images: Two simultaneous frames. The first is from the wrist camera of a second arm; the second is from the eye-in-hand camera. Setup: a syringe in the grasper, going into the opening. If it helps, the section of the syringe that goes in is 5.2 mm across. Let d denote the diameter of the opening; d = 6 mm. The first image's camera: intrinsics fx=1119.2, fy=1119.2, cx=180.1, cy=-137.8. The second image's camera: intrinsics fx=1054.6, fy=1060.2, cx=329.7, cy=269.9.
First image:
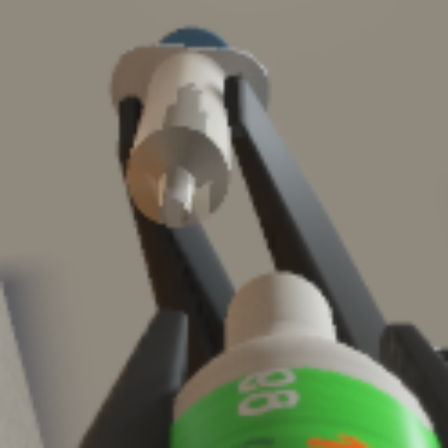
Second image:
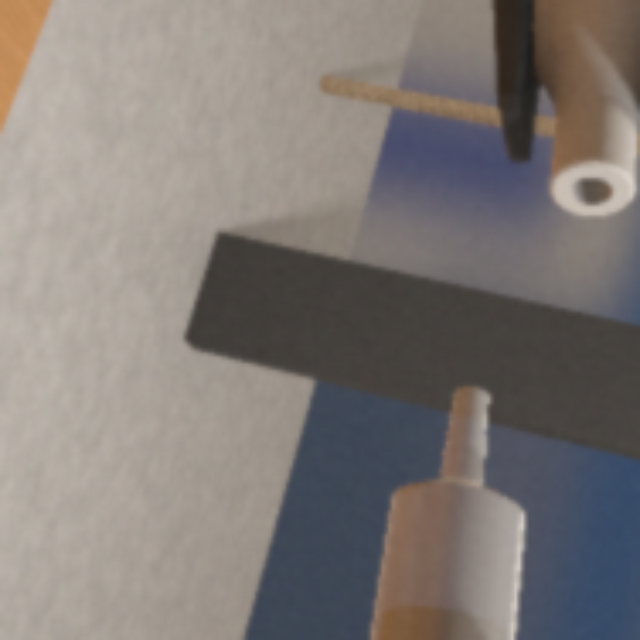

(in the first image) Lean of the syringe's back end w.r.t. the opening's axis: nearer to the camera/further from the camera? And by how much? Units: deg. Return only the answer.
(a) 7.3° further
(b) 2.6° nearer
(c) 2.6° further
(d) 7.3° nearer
b
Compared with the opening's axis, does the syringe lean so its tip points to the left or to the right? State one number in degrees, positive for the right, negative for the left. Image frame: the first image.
0.1
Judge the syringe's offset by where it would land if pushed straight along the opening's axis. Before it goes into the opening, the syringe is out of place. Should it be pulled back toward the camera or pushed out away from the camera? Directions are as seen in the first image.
Pushed out
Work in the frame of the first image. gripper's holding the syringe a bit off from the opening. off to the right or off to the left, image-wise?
to the left
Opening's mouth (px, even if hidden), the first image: [278, 323]
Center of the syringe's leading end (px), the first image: [172, 213]
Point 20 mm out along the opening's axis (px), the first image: [272, 257]
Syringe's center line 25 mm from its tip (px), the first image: [180, 157]
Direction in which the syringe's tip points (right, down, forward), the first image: [-0.04, 0.06, -1.00]
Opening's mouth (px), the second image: [591, 191]
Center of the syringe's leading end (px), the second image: [471, 394]
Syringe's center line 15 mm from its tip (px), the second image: [458, 505]
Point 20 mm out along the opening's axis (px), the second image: [584, 308]
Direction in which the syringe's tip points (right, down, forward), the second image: [0.18, -0.83, 0.53]
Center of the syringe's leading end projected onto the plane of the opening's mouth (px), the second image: [497, 197]
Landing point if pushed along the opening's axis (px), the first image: [157, 309]
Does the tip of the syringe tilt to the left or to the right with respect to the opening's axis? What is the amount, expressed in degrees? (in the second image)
0.3° left
